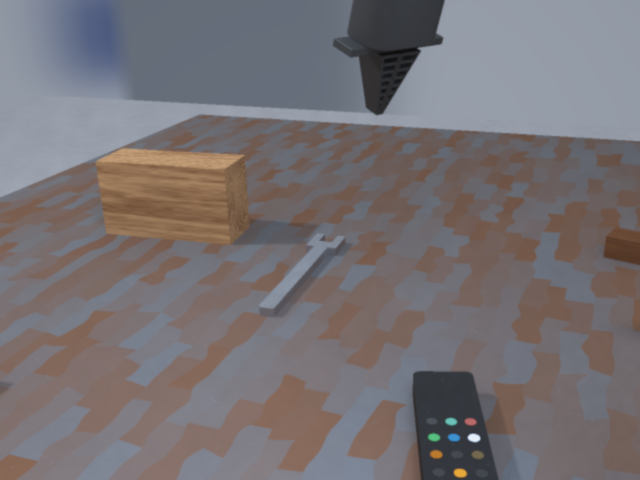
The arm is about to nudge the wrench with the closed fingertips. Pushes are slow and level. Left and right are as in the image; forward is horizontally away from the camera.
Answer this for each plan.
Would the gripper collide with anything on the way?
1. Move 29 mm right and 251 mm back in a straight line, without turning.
No
